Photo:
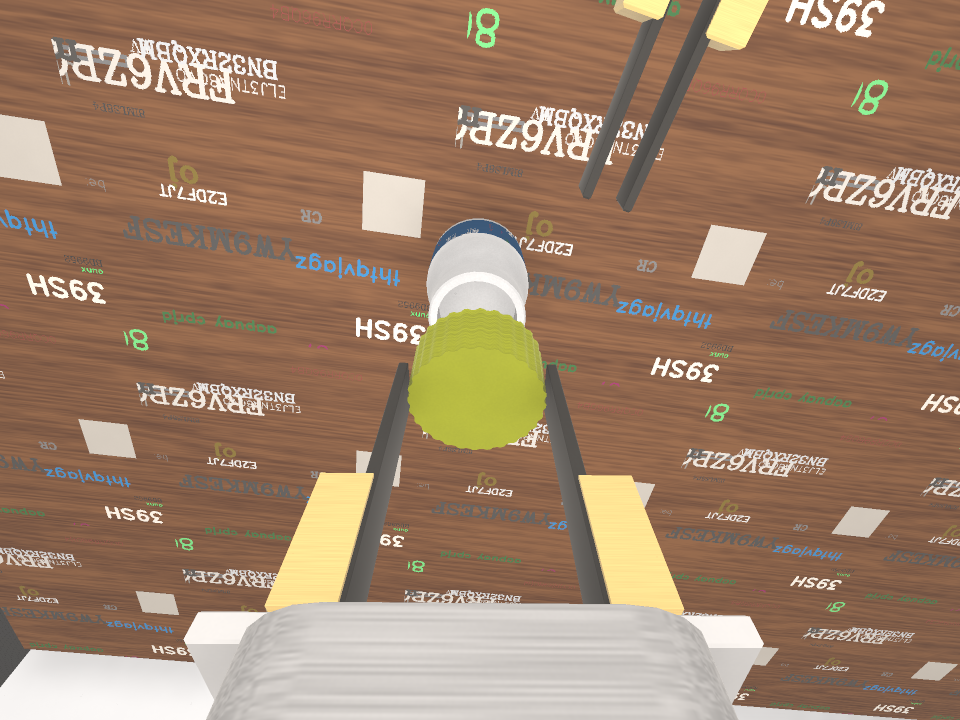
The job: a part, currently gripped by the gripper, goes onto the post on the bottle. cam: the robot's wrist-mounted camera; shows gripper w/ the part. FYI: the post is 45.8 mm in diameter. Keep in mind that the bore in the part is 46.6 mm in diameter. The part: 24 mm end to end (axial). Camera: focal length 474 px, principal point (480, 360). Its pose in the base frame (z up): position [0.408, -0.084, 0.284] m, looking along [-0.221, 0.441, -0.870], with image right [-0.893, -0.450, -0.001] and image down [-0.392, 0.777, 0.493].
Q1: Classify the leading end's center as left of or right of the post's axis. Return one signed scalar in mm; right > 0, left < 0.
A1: 0.7
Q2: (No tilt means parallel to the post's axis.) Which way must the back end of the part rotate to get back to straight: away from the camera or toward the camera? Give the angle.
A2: Toward the camera, 8.3°
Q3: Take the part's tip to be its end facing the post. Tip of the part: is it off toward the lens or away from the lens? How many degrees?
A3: Toward the lens, 8.3°
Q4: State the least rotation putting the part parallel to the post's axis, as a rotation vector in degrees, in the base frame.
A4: [8, 3, 0]
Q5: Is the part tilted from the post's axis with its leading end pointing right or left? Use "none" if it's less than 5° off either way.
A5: none
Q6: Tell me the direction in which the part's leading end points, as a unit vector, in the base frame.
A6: [0.05, -0.14, -0.99]
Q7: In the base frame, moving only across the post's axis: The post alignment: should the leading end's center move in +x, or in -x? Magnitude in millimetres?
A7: +x, 1.6 mm
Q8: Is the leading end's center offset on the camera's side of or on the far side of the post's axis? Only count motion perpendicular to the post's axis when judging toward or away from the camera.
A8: far side
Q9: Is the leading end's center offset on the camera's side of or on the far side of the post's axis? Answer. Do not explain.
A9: far side
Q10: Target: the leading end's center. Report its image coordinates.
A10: (478, 361)
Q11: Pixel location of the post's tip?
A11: (477, 319)
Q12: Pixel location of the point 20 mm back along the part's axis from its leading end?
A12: (477, 395)
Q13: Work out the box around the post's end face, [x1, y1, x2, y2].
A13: [430, 274, 523, 359]
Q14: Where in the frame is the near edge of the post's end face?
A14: (477, 274)
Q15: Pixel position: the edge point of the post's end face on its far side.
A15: (476, 359)
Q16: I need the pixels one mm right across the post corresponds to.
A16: 2.1
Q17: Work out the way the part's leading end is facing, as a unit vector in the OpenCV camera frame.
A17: [0.02, -0.61, 0.79]
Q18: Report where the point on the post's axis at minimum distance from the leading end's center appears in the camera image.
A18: (476, 357)
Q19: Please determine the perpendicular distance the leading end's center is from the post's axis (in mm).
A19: 2.3 mm
